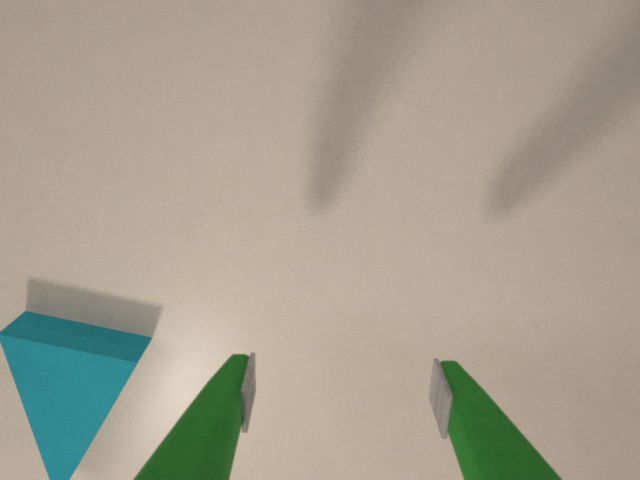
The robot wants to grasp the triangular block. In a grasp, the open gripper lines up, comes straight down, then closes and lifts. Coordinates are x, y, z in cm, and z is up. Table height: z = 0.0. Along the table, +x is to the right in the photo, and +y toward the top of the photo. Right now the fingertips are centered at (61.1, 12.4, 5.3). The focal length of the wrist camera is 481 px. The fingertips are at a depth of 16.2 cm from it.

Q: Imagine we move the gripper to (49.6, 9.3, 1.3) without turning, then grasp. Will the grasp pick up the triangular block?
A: Yes.

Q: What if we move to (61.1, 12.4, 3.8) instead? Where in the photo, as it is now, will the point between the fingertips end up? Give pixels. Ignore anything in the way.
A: (341, 348)

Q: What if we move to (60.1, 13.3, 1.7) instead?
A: (315, 301)

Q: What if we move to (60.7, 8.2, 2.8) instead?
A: (329, 422)
